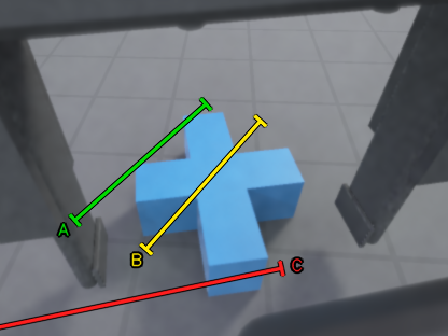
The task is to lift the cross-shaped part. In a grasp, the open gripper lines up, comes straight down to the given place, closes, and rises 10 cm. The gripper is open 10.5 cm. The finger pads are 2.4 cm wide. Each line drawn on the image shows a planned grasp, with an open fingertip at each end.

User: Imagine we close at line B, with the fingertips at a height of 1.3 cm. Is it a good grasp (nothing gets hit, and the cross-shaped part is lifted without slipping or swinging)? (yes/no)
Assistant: yes
